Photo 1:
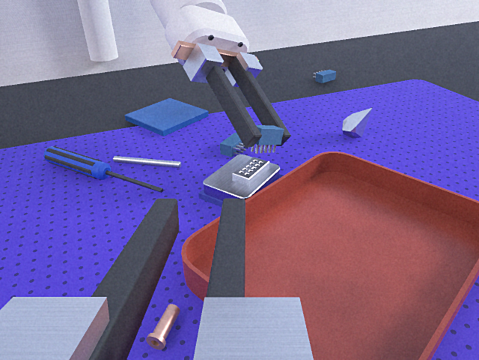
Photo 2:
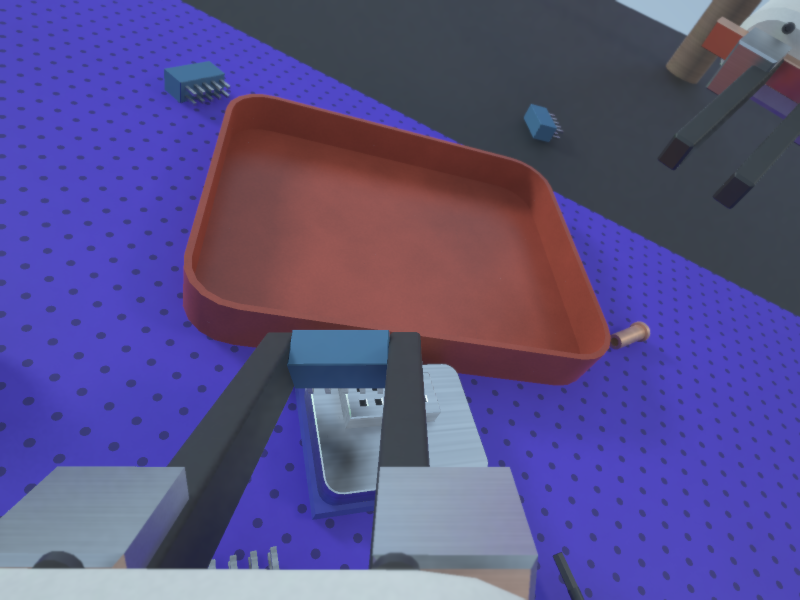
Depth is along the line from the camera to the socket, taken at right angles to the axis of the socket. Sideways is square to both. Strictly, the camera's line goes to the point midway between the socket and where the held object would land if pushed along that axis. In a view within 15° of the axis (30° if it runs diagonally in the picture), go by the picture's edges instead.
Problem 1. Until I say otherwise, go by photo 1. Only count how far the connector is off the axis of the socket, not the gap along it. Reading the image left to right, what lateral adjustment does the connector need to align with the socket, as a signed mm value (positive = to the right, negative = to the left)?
-9.2 mm
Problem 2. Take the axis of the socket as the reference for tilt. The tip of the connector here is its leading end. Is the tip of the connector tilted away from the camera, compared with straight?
No
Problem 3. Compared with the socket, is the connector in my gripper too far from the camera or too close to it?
It's too far from the camera.
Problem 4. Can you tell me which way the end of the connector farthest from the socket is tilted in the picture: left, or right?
Right
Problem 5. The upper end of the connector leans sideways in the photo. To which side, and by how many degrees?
Right, 11.0°
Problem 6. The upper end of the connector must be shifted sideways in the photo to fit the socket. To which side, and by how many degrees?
Left, 11.0°
